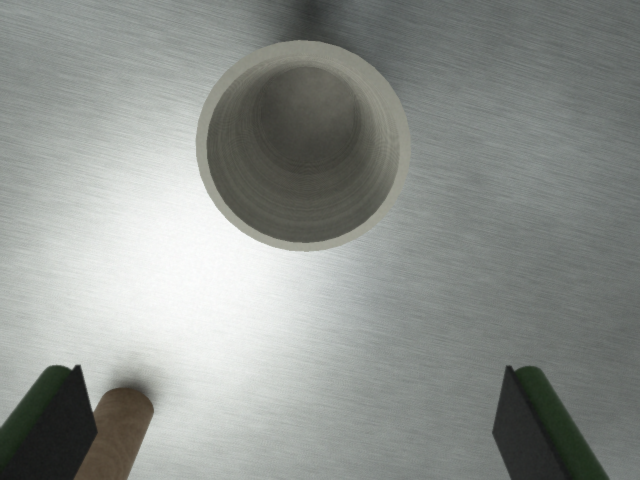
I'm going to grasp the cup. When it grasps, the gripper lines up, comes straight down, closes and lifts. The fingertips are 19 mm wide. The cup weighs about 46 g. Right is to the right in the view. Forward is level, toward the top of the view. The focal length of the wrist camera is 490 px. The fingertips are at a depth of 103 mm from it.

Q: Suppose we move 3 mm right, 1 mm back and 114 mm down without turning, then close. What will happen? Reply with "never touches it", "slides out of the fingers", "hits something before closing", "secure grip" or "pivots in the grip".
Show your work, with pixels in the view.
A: Open fingertips: (211, 207) and (414, 208)
Their height above the table: 33 mm
Way in: clear.
The fingers overlap it by 38 mm from their tips.
They meet a corner or a slope.
That's too steep for friction to hold.
Answer: slides out of the fingers

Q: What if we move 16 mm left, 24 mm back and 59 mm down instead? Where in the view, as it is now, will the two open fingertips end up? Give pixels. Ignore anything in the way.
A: (128, 329) and (381, 329)

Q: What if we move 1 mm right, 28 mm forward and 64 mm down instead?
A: (163, 177) and (446, 179)

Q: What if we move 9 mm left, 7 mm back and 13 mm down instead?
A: (81, 381) and (437, 382)

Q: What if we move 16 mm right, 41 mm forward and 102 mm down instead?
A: (229, 109) and (466, 110)

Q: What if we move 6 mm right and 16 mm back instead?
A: (132, 455) and (514, 455)

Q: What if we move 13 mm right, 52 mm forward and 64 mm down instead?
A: (196, 95) and (498, 97)

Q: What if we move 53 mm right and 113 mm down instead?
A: (329, 205) and (534, 206)
